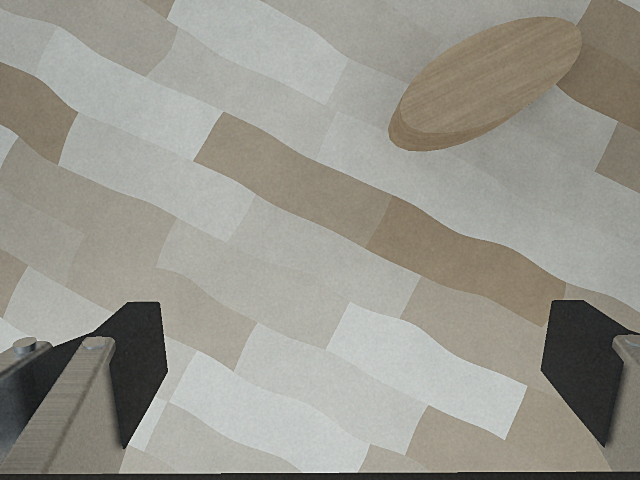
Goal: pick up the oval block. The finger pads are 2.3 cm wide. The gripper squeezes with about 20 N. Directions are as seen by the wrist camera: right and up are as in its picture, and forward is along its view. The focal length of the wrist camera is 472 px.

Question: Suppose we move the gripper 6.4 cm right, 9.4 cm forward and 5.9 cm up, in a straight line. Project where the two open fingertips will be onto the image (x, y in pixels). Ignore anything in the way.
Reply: (361, 174) and (584, 174)

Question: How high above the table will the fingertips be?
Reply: 1.9 cm

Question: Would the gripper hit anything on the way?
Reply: No.

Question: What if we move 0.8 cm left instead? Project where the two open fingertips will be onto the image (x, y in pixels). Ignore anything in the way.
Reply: (135, 338) and (516, 336)

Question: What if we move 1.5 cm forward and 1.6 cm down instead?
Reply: (180, 378) and (522, 377)

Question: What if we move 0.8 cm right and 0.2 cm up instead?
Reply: (192, 331) and (573, 329)

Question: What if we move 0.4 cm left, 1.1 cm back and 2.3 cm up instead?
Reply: (135, 256) and (551, 255)

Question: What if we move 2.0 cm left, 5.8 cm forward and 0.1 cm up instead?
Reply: (161, 305) and (426, 304)

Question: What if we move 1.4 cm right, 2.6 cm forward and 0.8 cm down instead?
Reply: (230, 345) and (549, 343)

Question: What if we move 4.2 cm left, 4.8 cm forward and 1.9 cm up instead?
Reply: (95, 261) and (375, 260)

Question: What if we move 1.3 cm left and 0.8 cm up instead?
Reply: (116, 310) and (498, 309)
